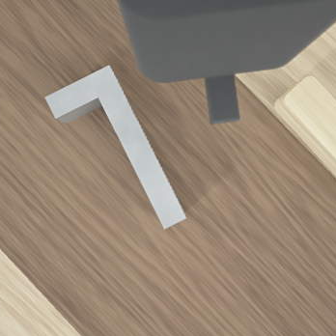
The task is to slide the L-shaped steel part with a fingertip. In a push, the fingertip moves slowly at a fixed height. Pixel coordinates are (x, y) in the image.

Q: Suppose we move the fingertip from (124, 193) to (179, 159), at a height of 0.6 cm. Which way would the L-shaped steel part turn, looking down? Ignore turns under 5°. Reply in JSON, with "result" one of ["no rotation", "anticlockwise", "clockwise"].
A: {"result": "anticlockwise"}

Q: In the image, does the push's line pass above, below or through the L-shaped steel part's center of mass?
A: Below it

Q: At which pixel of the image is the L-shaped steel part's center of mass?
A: (124, 137)

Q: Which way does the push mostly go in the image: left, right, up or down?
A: right
